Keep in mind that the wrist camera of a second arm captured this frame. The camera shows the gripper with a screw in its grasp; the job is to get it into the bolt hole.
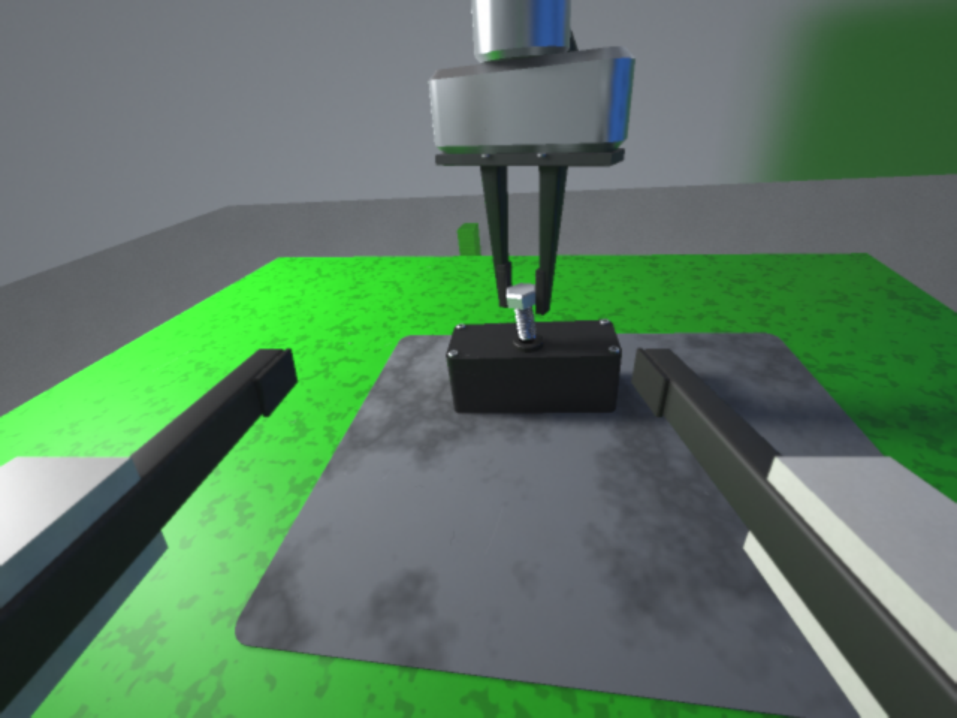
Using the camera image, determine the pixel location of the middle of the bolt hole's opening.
[528, 339]
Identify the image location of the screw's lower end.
[528, 335]
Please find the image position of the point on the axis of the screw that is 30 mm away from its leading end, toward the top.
[521, 295]
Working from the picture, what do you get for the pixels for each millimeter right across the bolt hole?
1.5
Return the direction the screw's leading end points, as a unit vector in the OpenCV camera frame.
[0.20, 0.81, 0.55]
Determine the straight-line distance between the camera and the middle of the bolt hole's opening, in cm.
29.5 cm
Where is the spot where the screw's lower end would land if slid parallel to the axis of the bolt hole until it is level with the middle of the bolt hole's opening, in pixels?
[528, 339]
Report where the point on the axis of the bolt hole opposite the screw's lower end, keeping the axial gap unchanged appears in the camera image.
[528, 334]
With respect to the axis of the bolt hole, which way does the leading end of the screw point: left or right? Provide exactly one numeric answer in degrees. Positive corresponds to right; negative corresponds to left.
+6.2
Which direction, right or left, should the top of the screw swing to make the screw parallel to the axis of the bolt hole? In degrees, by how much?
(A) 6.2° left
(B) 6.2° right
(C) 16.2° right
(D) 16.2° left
B
